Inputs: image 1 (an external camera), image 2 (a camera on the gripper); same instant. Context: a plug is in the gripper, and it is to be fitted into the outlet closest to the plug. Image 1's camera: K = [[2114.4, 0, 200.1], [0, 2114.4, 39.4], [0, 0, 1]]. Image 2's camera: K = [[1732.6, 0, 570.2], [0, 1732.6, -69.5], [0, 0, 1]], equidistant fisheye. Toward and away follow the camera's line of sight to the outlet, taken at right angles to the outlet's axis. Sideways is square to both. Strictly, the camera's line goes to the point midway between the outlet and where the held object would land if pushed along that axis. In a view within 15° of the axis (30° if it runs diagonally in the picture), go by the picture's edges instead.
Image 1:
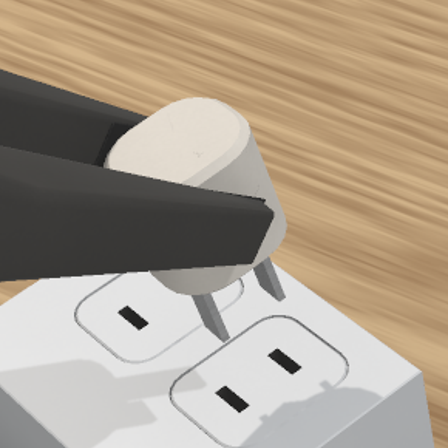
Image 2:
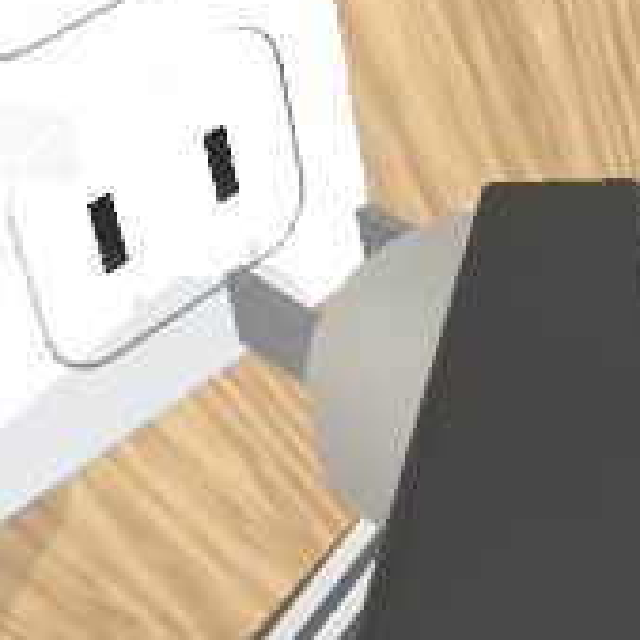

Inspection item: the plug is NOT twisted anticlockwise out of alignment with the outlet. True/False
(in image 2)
True
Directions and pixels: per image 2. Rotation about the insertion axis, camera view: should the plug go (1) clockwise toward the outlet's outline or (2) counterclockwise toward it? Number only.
2
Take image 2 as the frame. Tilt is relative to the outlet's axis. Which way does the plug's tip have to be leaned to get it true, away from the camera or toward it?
Toward
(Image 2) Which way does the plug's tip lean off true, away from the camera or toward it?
Away
